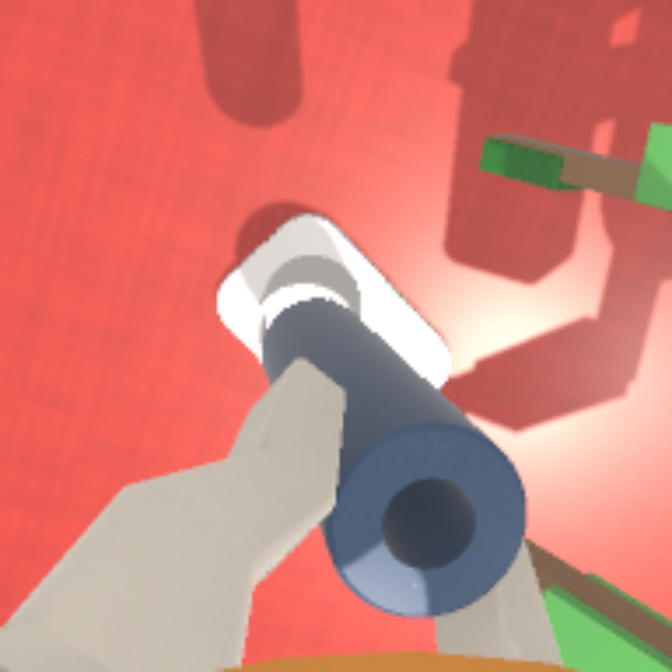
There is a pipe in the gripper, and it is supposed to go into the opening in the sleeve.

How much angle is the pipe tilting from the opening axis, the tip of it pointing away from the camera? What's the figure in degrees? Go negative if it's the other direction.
11

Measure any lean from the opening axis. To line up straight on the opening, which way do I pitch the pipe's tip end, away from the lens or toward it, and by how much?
Toward the lens, 11°

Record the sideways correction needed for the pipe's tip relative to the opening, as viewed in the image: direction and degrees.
Right, 9°

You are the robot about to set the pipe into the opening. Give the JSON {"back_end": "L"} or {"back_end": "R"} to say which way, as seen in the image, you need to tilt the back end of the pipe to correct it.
{"back_end": "L"}

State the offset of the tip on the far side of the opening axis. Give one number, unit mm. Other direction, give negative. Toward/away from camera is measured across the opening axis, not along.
-19

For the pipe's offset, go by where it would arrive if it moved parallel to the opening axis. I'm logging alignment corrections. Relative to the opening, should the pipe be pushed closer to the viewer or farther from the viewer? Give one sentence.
It should be pushed farther from the viewer.
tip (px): (316, 352)
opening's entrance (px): (305, 336)
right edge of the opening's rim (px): (350, 345)
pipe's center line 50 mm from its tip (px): (351, 405)
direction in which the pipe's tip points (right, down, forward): [-0.18, -0.22, 0.96]

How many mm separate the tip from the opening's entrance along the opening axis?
Can't tell exactly from this far: probably 54 to 84 mm. A closer look would help.
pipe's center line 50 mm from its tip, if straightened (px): (299, 449)
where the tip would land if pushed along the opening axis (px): (330, 275)
